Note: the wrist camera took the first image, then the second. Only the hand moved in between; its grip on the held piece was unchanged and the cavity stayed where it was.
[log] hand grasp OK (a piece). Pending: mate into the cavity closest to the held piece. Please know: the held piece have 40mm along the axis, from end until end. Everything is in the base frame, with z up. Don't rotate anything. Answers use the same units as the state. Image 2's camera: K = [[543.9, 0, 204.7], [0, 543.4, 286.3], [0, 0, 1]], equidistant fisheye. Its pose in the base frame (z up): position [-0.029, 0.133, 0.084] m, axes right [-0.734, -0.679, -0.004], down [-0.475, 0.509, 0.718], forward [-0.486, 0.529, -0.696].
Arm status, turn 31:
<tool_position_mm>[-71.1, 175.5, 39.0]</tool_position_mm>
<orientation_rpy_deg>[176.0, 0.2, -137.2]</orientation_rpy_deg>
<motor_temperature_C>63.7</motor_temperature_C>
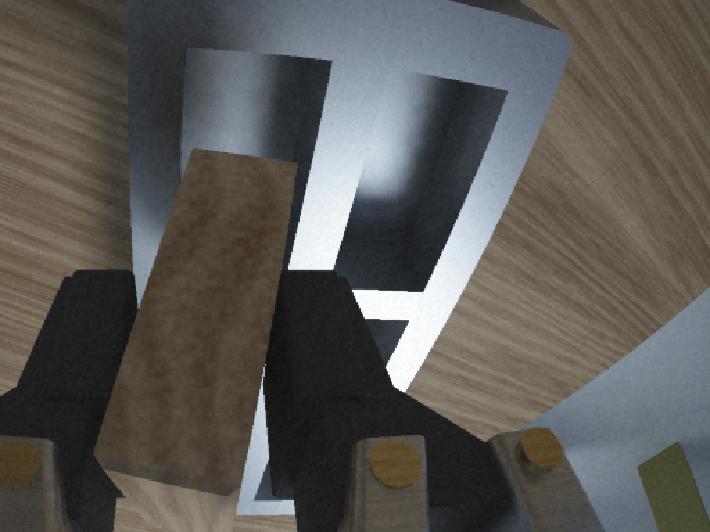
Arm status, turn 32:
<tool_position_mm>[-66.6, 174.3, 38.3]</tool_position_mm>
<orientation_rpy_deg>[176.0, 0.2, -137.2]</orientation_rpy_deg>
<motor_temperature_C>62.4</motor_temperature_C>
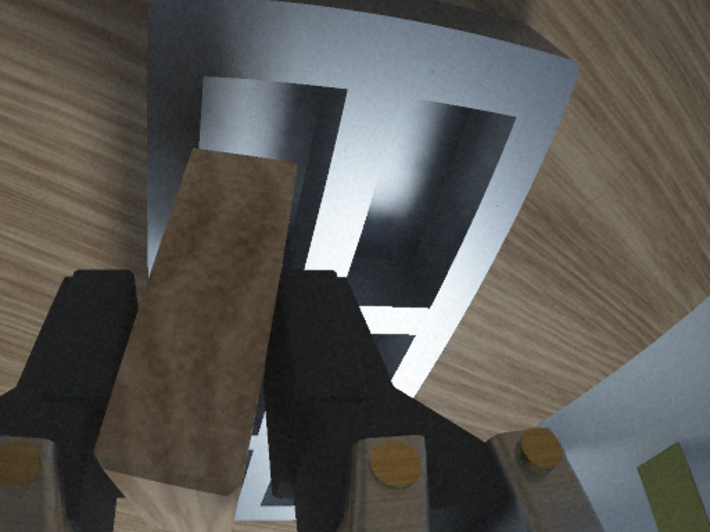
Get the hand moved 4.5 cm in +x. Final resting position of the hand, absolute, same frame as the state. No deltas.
[-21.6, 174.3, 38.3]
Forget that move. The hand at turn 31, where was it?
[-71.1, 175.5, 39.0]
